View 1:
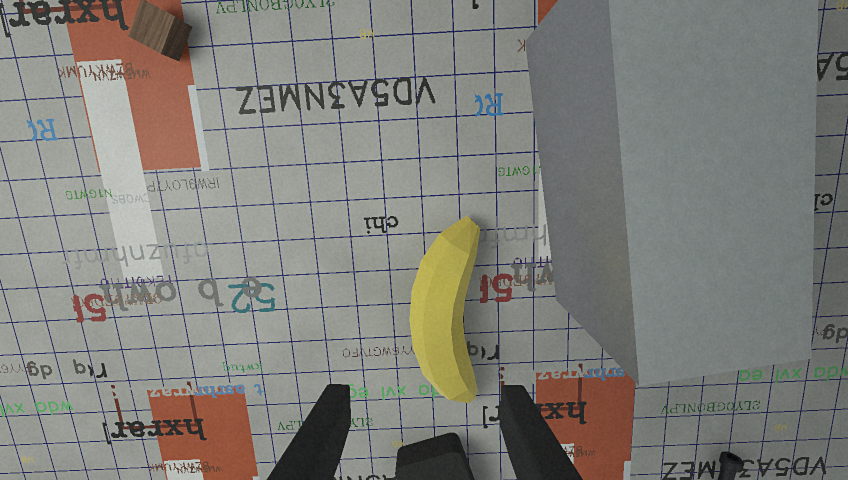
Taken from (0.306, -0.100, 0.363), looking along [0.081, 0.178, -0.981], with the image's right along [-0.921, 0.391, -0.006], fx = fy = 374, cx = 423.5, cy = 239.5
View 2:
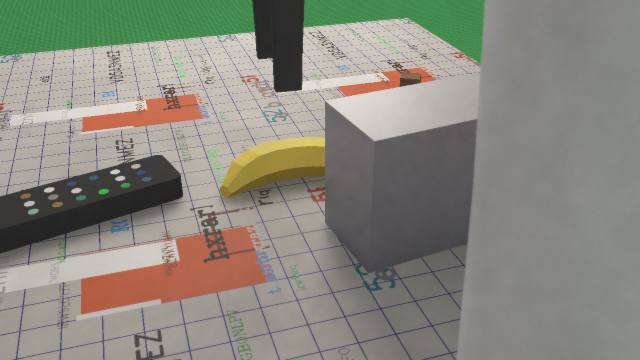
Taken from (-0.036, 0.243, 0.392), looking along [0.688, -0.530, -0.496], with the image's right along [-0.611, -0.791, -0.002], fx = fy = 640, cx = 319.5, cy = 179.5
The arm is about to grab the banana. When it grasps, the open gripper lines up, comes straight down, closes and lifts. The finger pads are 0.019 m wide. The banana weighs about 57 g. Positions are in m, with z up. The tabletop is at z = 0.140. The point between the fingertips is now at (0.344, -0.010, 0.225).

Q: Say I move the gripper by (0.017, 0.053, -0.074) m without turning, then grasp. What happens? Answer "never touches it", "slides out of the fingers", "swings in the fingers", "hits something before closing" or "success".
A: slides out of the fingers
